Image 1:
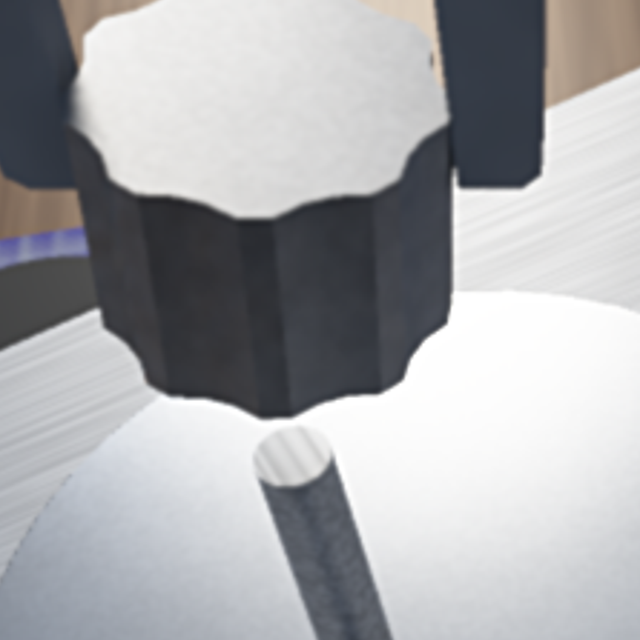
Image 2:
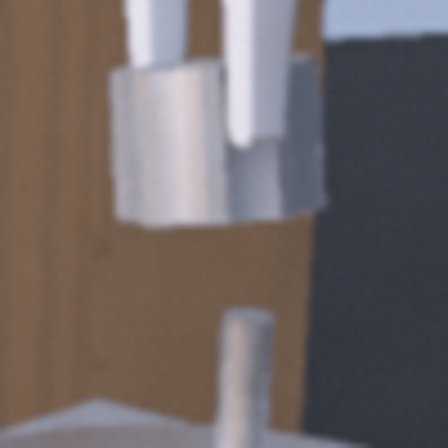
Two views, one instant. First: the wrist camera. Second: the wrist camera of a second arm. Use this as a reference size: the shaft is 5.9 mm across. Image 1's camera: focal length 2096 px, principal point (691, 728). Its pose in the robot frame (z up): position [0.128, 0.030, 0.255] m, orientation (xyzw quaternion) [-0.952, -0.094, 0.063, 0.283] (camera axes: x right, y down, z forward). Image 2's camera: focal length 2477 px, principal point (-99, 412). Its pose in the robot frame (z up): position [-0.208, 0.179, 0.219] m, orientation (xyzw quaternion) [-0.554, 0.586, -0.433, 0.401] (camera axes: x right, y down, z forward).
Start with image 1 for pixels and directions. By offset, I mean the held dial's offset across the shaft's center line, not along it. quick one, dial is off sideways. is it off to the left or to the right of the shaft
to the right
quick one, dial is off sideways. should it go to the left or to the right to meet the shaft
to the left
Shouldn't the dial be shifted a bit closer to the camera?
Yes
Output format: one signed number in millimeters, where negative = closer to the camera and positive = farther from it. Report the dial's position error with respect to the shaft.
2.8
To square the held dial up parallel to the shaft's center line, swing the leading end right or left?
right
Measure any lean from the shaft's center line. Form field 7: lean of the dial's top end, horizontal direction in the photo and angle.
Right, 9°
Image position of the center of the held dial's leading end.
(279, 298)
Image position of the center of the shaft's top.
(292, 455)
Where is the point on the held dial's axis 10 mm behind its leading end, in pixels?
(267, 183)
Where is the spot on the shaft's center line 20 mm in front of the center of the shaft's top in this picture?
(222, 251)
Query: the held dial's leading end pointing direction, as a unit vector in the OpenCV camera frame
[-0.08, 0.59, 0.81]
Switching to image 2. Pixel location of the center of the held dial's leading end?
(220, 213)
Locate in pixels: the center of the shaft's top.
(248, 315)
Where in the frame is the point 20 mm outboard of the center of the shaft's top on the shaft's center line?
(257, 148)
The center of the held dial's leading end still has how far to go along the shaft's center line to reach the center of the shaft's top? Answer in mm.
12.2 mm
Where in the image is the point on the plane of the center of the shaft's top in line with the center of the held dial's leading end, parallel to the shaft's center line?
(215, 314)
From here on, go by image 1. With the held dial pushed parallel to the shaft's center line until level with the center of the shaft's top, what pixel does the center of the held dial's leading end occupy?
(317, 417)
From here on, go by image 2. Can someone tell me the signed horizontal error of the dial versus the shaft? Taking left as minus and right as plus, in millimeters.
-3.8 mm
